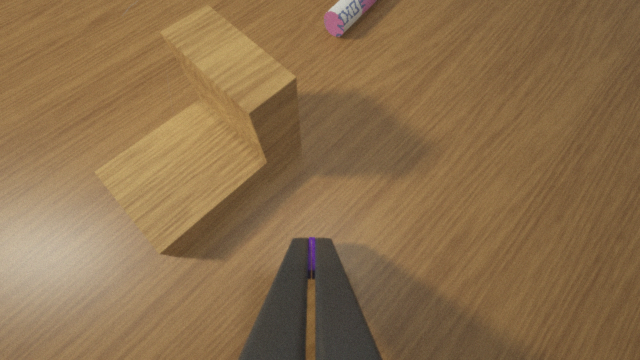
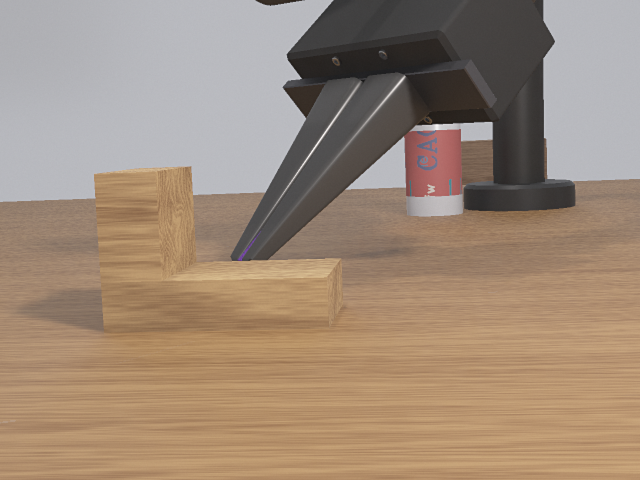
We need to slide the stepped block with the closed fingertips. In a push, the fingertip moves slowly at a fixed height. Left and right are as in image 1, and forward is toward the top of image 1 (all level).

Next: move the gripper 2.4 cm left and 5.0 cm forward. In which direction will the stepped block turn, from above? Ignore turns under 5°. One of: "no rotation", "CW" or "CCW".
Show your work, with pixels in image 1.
The push goes from [311, 241] to [264, 140].
In image 1, it goes mostly up.
The center of mass is at [219, 136]. Projected to the push's height, it's at [224, 144].
The push's line passes right of the center of mass.
Pushing up, right of the center of mass, turns it counterclockwise.
Answer: CCW

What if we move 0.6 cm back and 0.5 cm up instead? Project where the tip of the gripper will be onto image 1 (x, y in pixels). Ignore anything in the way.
[311, 255]

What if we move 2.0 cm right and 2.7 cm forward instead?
[353, 183]
